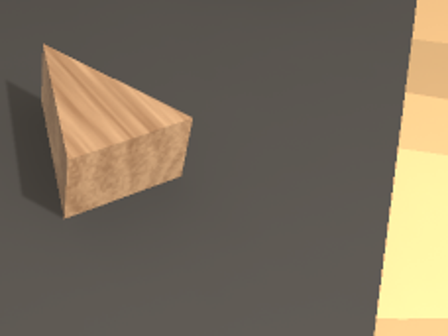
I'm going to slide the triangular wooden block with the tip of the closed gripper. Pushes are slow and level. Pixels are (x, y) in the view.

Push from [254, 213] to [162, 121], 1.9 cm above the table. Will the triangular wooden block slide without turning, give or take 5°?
No.
